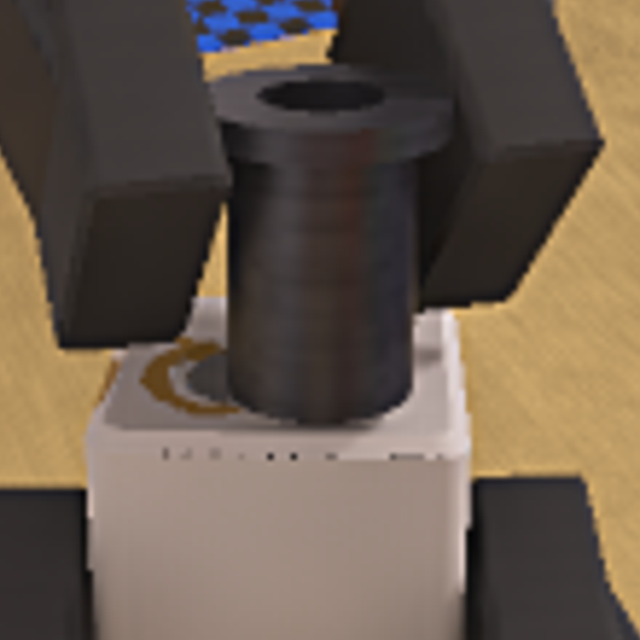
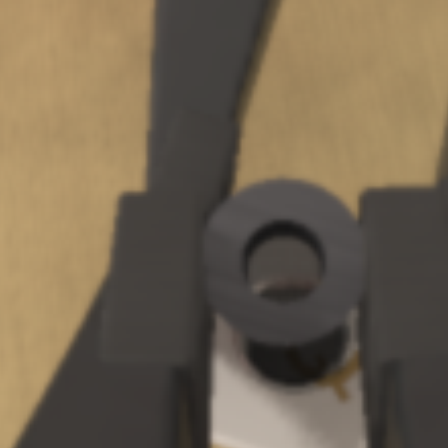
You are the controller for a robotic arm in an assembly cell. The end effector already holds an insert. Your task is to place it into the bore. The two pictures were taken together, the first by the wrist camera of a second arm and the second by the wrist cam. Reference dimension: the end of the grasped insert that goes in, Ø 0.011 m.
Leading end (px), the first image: (320, 385)
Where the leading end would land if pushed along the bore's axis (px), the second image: (284, 273)
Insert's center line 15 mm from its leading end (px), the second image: (283, 263)
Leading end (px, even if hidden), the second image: (284, 272)

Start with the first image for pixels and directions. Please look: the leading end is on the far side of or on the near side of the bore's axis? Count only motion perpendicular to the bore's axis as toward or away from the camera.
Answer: Near side
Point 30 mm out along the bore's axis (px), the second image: (297, 329)
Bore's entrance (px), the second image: (294, 333)

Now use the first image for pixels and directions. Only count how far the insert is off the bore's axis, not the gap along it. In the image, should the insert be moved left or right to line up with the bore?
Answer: Left

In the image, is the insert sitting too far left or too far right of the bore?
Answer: Right
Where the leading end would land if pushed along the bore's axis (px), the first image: (320, 404)
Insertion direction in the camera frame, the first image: [0.00, 0.97, 0.23]
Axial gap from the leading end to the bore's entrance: 1.2 mm
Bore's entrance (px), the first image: (275, 367)
